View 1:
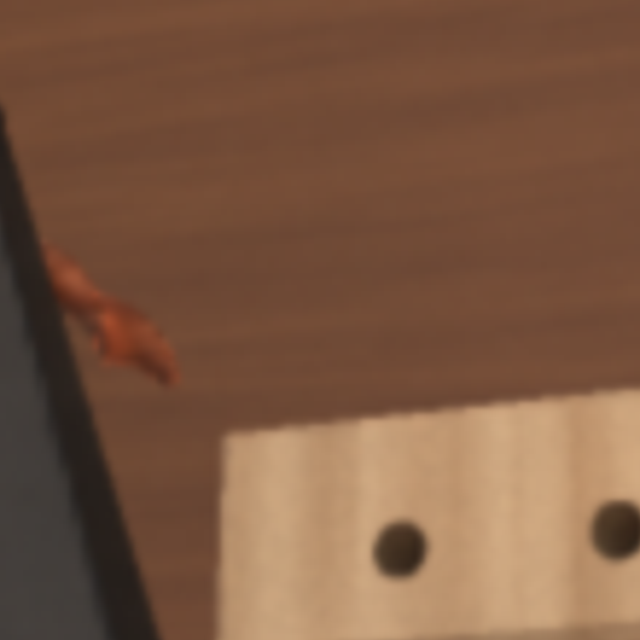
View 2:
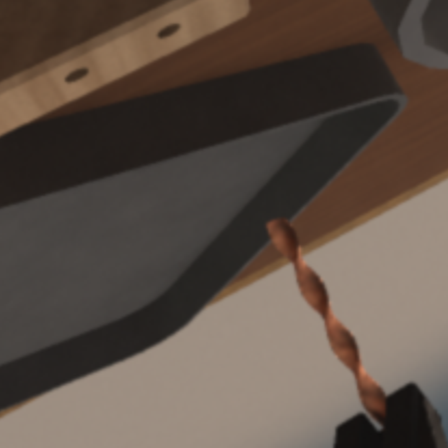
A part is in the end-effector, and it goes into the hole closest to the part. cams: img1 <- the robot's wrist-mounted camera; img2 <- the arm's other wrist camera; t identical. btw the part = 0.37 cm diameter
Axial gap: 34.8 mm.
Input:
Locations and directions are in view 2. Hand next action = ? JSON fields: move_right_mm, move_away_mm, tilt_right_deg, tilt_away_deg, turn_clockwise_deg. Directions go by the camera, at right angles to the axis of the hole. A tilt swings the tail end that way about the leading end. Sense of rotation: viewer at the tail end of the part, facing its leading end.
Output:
{"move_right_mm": 0.0, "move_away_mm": 0.0, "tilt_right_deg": 0, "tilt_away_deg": 0, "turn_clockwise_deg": 0}
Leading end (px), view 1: (158, 366)
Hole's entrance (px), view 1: (400, 550)
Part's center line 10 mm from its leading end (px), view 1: (79, 304)
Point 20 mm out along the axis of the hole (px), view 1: (268, 449)
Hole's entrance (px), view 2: (168, 30)
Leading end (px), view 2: (275, 221)
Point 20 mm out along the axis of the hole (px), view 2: (229, 138)
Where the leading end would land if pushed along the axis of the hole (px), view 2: (168, 30)
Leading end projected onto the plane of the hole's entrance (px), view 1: (399, 550)
